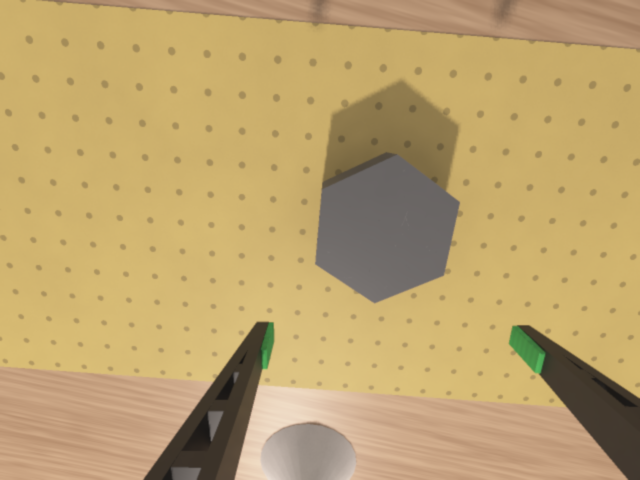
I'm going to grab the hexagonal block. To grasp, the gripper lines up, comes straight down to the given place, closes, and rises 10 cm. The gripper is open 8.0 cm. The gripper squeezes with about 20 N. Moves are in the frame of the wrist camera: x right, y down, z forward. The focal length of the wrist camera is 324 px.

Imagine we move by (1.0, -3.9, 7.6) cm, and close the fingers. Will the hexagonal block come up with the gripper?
Yes

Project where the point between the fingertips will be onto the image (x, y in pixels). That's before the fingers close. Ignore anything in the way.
(380, 227)

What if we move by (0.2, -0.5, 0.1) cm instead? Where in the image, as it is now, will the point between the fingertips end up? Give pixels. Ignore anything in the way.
(397, 316)

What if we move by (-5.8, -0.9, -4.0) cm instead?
(163, 345)

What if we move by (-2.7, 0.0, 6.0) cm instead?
(315, 300)
